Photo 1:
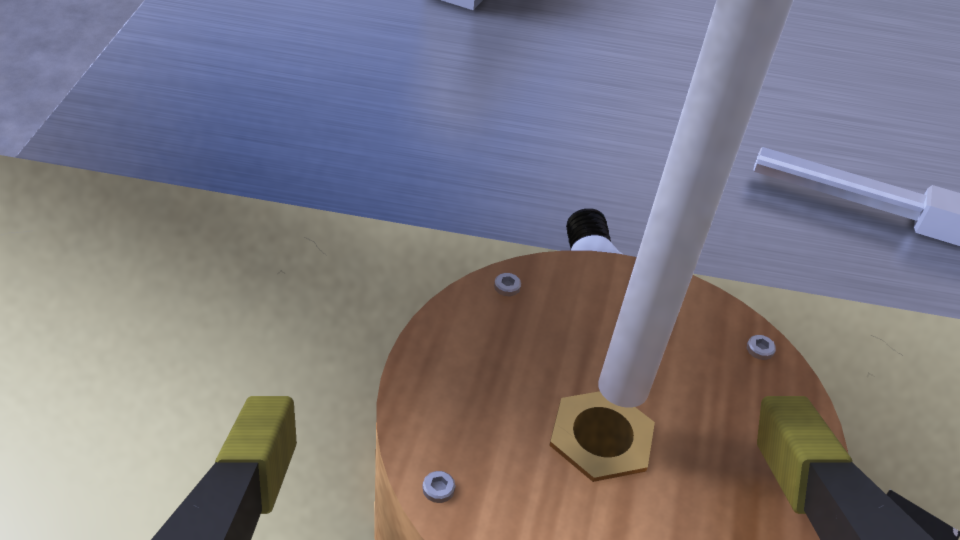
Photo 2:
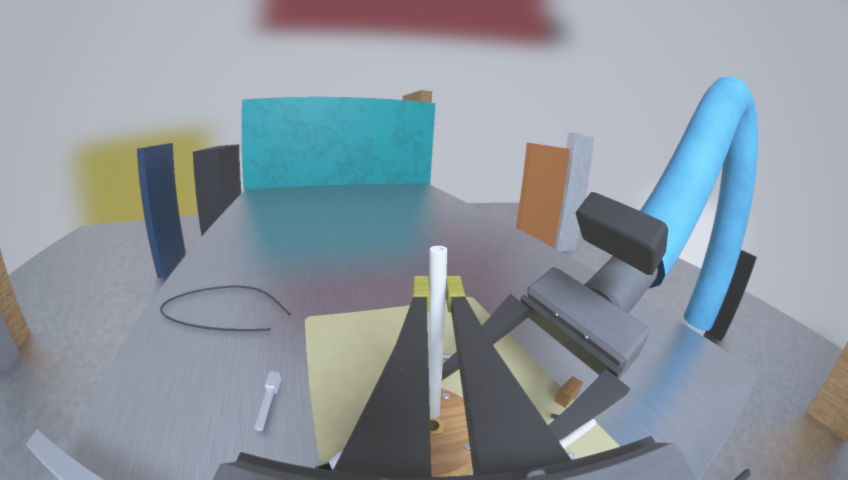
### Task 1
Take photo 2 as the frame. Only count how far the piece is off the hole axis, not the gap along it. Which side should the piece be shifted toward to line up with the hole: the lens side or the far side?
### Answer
the lens side
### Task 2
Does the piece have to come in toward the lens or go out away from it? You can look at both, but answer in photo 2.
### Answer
in
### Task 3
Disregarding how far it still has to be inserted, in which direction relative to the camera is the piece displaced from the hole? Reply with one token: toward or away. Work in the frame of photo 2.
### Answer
away
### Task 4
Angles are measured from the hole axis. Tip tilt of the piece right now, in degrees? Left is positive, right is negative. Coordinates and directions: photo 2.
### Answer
-4°
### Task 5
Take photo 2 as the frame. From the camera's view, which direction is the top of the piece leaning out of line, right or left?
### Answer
Left
